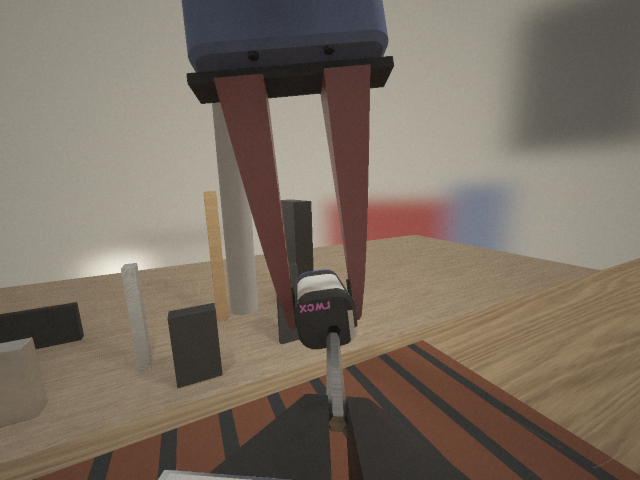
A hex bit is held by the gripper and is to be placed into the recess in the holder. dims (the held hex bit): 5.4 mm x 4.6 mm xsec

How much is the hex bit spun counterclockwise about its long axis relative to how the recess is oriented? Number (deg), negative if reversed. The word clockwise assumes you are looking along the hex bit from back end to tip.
-11
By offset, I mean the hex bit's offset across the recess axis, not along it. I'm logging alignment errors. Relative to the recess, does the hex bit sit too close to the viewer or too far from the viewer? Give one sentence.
It sits too far from the viewer.
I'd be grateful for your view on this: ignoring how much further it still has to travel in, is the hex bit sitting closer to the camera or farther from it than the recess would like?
farther
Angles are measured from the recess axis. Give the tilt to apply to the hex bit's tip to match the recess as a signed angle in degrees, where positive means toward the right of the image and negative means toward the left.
-6°
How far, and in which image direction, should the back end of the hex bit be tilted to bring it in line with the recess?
6° to the right
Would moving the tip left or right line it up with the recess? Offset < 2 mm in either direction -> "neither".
neither
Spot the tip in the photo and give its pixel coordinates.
x=333, y=337
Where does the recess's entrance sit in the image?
x=333, y=331
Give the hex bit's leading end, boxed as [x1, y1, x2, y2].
[326, 332, 339, 343]
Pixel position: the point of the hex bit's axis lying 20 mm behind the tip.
x=334, y=363
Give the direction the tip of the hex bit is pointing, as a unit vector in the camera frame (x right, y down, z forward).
[0.02, -0.09, 1.00]
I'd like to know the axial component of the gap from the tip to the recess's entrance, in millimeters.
1.6
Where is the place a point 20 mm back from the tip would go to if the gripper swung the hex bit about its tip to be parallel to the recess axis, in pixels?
x=340, y=363
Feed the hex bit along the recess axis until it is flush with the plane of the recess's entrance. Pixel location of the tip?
x=332, y=335
